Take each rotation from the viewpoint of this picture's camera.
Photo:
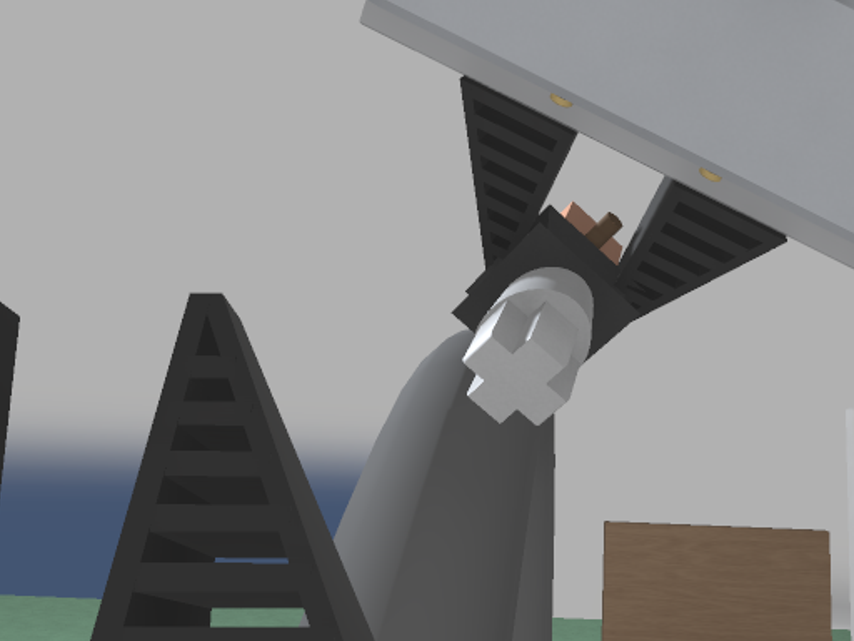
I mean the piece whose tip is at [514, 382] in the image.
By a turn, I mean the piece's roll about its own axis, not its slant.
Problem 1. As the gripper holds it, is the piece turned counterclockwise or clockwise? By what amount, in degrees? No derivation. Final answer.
17° clockwise

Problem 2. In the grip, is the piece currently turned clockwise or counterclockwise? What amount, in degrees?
17° clockwise
